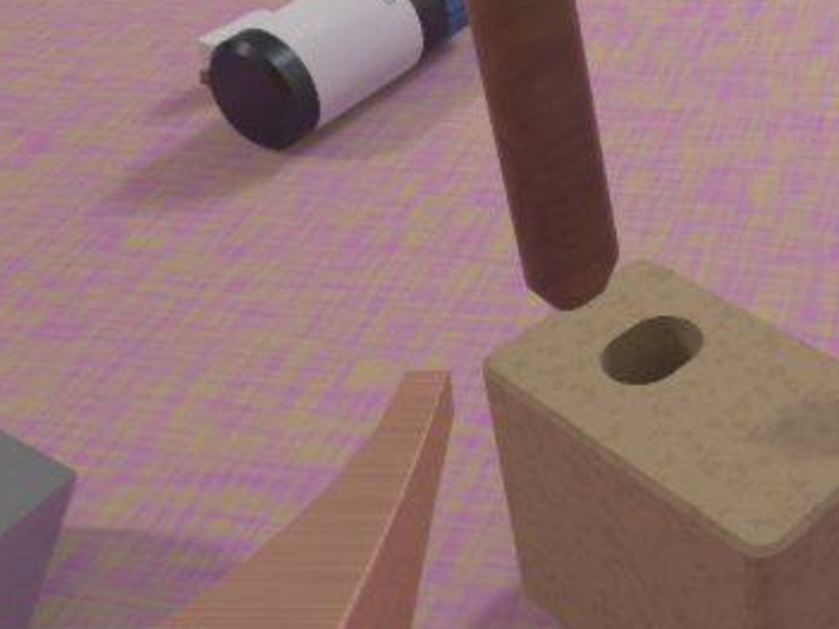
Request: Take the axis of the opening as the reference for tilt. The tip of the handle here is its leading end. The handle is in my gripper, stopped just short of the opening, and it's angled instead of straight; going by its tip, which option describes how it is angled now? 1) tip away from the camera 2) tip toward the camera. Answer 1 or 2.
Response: 2

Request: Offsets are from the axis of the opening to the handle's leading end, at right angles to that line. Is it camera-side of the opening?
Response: Yes.

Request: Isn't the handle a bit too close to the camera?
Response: Yes

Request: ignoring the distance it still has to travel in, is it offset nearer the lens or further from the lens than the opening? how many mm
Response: nearer the lens, 16 mm

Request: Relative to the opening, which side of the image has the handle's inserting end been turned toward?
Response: Right

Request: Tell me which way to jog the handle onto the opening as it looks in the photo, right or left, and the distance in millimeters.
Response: Right, 9 millimeters

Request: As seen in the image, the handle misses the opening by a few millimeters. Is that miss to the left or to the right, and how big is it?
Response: To the left, 9 mm

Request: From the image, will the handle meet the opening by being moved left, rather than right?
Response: No
